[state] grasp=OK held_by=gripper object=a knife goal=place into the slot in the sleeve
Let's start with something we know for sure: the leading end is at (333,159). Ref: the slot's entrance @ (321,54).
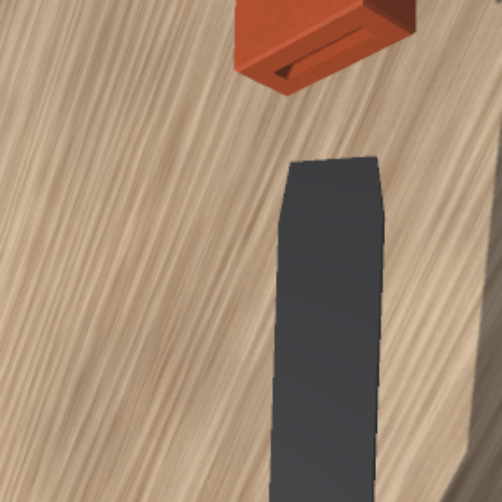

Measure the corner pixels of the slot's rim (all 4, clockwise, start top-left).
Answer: (272,72), (360,26), (374,34), (286,79)

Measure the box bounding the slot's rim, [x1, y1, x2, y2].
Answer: [272, 26, 374, 79]

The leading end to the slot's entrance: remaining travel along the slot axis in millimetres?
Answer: 10.7 mm

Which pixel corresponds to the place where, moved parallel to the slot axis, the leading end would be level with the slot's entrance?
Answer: (334,82)

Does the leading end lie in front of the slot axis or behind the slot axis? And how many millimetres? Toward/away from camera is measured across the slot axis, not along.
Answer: Behind, 7.0 mm

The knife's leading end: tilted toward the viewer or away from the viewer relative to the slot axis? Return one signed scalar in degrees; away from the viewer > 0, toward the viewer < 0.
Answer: -6

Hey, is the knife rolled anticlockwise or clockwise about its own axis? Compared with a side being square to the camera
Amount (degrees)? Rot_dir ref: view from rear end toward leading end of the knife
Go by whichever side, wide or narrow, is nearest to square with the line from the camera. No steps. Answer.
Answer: Anticlockwise, 17°

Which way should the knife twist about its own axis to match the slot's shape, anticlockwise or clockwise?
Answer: Anticlockwise

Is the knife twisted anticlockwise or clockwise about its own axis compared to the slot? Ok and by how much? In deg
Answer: Clockwise, 27°

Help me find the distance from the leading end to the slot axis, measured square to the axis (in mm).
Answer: 7.3 mm
